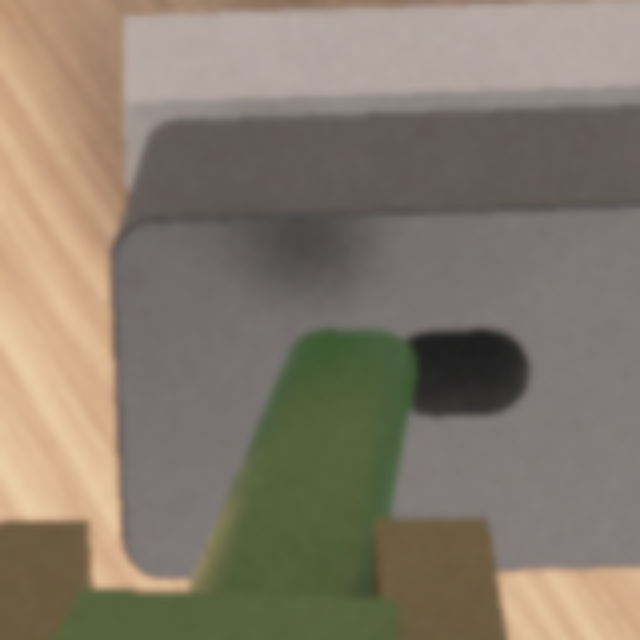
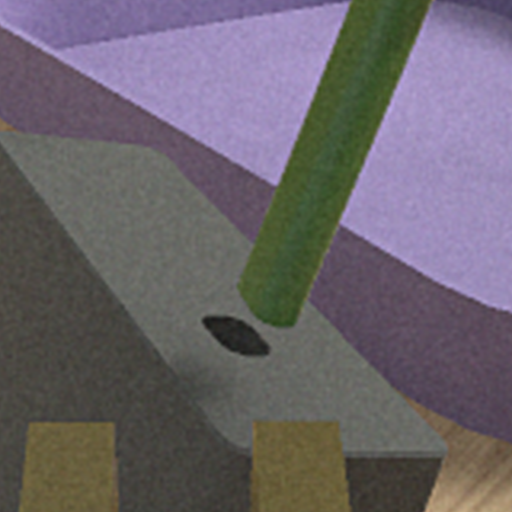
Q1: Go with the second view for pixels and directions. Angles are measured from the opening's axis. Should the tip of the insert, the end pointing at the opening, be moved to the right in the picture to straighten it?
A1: Yes
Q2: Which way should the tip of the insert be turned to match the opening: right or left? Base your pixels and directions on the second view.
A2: Right
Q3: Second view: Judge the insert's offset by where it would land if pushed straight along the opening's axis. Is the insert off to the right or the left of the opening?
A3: It's off to the right.
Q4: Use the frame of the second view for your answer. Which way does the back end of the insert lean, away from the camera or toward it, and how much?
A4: Toward the camera, 6 degrees.
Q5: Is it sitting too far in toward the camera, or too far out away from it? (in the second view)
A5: Too far in toward the camera
